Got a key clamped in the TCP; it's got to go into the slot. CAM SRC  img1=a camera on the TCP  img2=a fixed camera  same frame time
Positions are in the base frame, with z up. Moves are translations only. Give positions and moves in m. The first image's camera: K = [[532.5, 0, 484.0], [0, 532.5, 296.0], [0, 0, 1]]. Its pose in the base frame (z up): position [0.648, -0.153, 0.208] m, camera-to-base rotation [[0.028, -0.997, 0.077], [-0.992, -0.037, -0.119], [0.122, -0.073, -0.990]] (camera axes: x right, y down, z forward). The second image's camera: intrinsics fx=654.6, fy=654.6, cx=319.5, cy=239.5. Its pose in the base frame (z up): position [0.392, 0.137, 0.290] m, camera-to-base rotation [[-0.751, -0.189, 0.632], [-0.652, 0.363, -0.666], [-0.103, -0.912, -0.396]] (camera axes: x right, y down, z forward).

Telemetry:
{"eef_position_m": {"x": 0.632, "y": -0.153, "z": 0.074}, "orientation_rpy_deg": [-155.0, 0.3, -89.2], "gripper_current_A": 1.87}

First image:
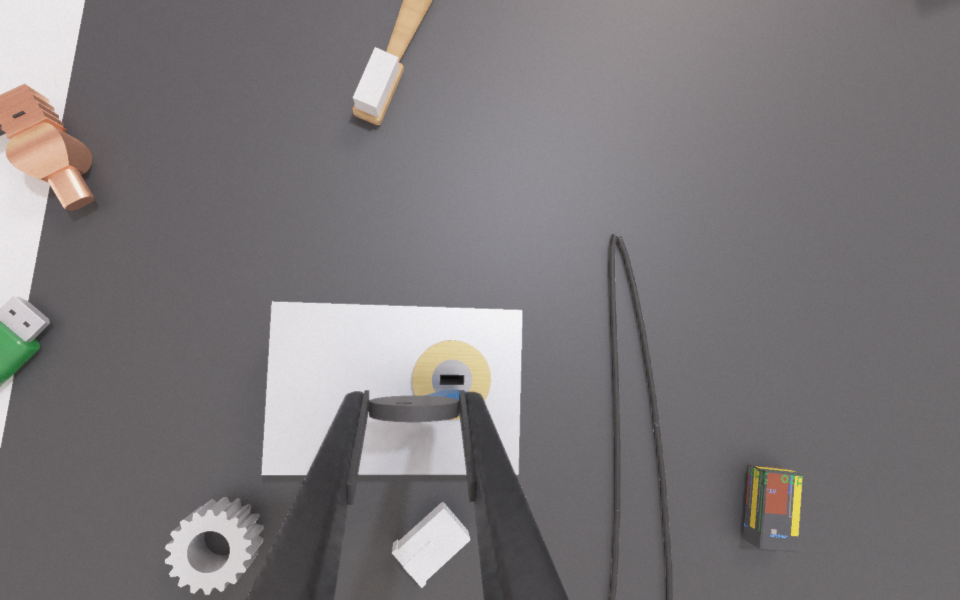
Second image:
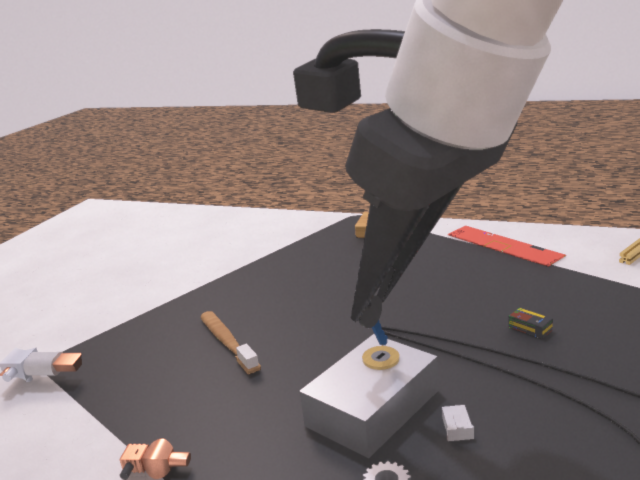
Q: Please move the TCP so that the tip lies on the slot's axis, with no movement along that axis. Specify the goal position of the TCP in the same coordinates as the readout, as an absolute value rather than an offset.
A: {"x": 0.635, "y": -0.152, "z": 0.074}

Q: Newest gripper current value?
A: 1.87 A
